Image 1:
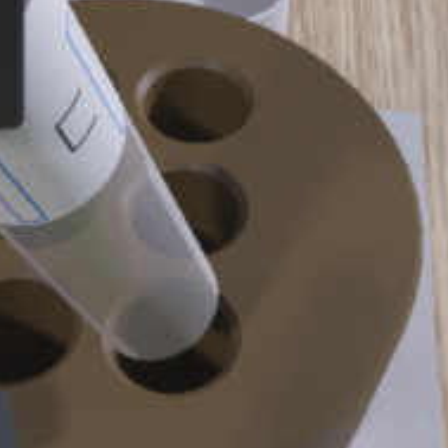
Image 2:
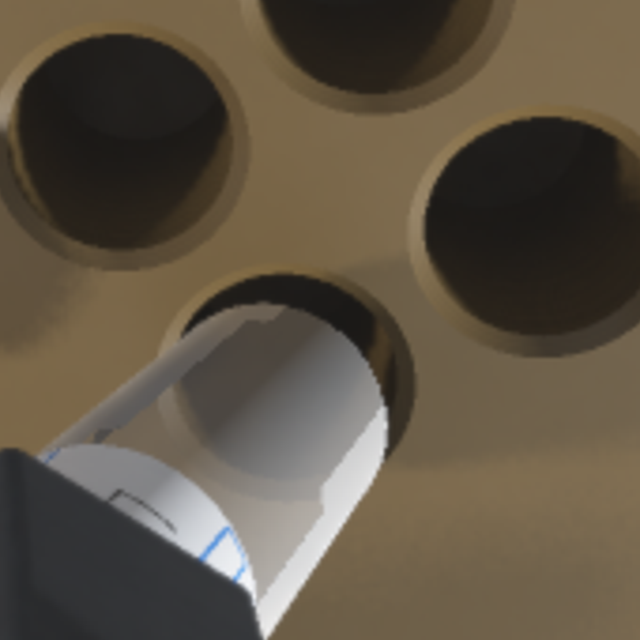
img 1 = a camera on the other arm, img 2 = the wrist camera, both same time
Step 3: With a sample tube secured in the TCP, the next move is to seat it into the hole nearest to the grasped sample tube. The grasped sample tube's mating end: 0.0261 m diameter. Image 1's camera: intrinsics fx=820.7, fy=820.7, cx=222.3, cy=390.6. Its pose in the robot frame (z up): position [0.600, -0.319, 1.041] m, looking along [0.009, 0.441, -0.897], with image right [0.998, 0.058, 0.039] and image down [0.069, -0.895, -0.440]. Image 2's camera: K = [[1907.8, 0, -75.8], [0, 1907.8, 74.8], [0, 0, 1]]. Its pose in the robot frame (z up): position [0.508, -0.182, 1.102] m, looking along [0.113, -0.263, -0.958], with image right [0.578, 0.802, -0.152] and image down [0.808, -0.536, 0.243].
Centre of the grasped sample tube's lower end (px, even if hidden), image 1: (157, 302)
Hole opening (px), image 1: (171, 335)
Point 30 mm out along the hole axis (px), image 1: (169, 256)
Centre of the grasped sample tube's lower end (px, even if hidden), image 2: (273, 413)
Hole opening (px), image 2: (284, 384)
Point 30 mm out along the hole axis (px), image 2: (292, 496)
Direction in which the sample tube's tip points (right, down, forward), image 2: [0.42, -0.11, 0.90]
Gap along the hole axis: 14 mm
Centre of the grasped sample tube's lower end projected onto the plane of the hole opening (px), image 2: (270, 367)
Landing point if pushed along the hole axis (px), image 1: (159, 335)
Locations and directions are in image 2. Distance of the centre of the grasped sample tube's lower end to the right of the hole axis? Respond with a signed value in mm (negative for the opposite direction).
-1
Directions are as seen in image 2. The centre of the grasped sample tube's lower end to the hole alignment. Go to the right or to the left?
Right
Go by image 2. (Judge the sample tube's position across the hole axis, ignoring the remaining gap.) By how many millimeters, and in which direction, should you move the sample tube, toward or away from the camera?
2 mm away from the camera
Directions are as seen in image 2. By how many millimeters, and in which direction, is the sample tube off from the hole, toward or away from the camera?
2 mm toward the camera
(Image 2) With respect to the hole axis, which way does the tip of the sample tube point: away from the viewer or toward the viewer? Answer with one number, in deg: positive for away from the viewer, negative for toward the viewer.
8
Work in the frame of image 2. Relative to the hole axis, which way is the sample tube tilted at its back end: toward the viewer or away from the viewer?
Toward
